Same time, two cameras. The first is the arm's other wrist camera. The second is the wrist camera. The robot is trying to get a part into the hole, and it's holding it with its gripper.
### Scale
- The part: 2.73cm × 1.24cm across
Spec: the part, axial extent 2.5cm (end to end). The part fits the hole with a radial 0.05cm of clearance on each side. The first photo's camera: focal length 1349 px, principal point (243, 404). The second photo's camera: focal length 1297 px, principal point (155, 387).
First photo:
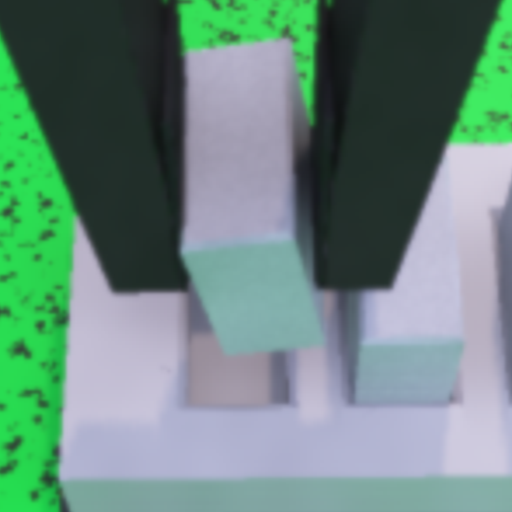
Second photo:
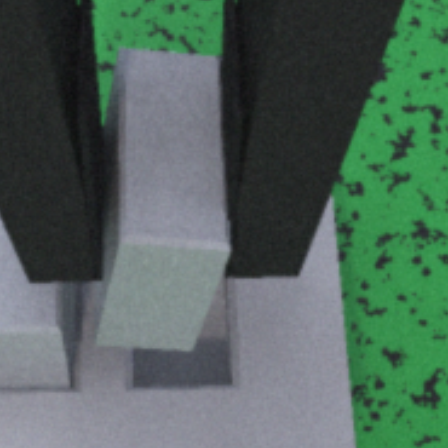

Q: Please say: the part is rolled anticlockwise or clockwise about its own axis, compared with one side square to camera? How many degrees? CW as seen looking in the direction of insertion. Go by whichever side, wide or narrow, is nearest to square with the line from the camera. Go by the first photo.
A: clockwise, 14°
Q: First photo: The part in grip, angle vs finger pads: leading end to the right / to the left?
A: right
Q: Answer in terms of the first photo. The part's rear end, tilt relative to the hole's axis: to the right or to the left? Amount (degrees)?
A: left, 10°
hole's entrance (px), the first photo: (236, 306)
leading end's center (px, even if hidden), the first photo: (274, 257)
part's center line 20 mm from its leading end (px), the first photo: (244, 164)
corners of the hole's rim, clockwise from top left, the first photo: (188, 217), (285, 216), (288, 401), (184, 402)
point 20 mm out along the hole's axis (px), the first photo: (232, 220)
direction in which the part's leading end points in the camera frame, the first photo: [0.19, 0.43, 0.88]
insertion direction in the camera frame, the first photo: [0.02, 0.45, 0.90]
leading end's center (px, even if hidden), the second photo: (141, 258)
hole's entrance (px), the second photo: (179, 290)
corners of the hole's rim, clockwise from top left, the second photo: (130, 206), (224, 204), (232, 381), (132, 383)
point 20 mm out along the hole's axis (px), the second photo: (179, 208)
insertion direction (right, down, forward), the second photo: [0.02, 0.44, 0.90]
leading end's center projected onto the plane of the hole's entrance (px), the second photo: (143, 297)
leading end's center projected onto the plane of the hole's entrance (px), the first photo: (274, 299)
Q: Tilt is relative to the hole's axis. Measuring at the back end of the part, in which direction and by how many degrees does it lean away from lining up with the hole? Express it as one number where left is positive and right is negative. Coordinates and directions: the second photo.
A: -10°
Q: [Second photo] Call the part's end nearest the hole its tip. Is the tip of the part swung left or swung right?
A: It's swung left.
